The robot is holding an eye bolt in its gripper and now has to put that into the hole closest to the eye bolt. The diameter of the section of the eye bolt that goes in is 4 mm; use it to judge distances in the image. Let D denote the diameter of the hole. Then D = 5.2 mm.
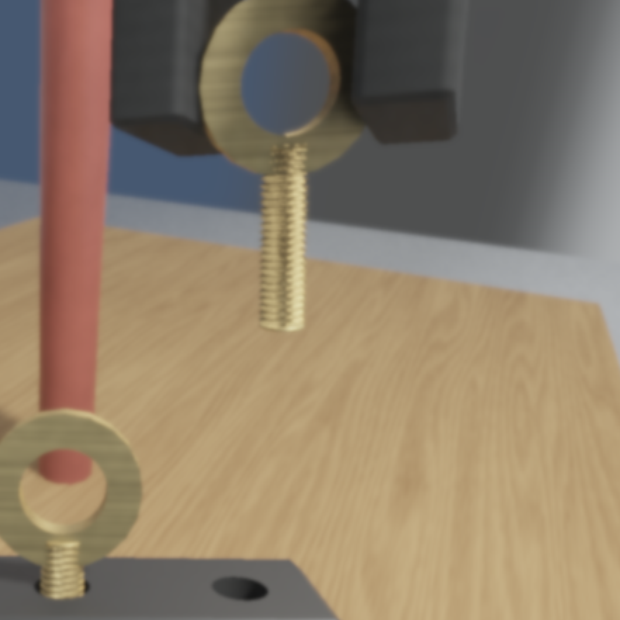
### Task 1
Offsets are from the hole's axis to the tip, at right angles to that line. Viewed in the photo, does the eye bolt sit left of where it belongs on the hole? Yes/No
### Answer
No
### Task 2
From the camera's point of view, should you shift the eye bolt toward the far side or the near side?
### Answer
The near side
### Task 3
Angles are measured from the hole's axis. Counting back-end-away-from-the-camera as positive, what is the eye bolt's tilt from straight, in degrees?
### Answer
-12 degrees
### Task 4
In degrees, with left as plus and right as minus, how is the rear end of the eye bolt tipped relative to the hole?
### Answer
+2°
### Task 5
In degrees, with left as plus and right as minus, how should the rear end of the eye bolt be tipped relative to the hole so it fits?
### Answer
-2°
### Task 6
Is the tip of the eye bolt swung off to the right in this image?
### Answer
Yes.
